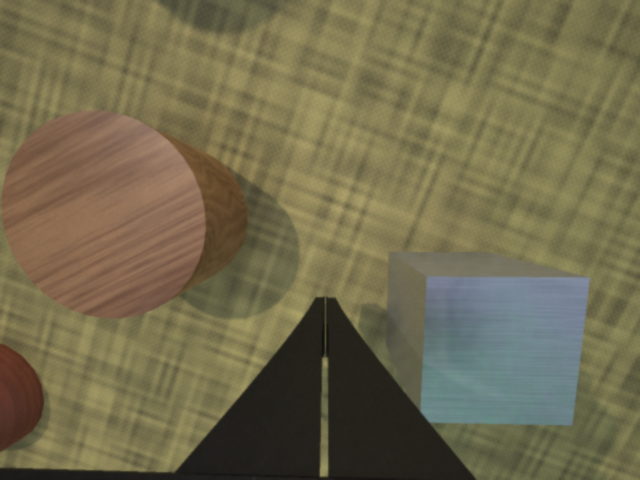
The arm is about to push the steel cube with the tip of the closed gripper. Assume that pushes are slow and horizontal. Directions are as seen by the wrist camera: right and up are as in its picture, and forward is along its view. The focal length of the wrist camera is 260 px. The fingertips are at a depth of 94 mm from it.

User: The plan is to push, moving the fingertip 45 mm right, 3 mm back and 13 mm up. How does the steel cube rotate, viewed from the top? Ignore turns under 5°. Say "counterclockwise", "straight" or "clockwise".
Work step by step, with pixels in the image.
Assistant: The push goes from (325, 311) to (454, 276).
In the image, it goes mostly right.
The center of mass is at (461, 320). Projected to the push's height, it's at (475, 331).
The push's line passes above the center of mass.
Pushing right, above the center of mass, turns it clockwise.
Answer: clockwise
